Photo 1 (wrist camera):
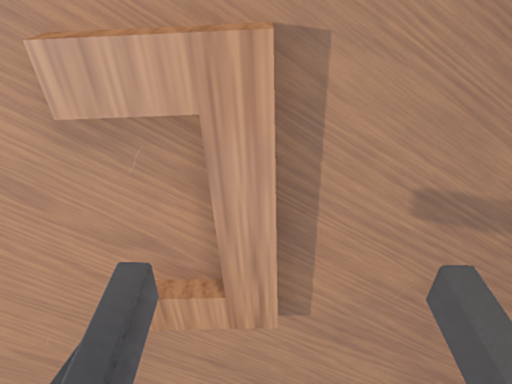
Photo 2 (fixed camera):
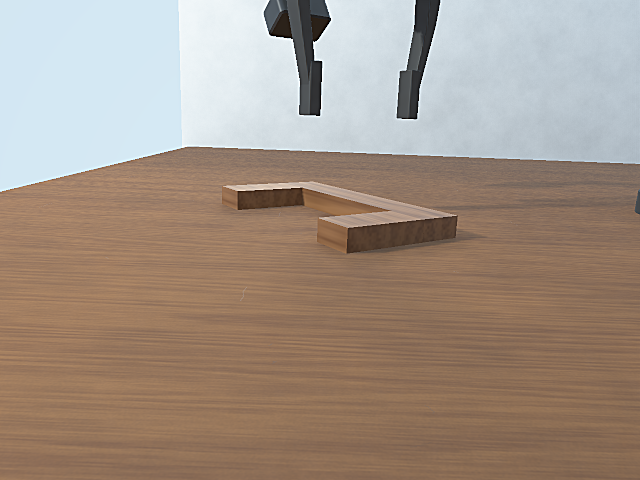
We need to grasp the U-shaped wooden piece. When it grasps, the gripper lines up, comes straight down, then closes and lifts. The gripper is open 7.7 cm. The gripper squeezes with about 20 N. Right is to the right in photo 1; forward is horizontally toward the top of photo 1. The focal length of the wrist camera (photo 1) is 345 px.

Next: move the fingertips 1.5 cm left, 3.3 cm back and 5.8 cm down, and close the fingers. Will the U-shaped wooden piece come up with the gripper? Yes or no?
Yes

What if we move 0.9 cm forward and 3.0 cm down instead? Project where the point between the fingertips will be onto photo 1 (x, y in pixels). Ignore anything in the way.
[286, 194]
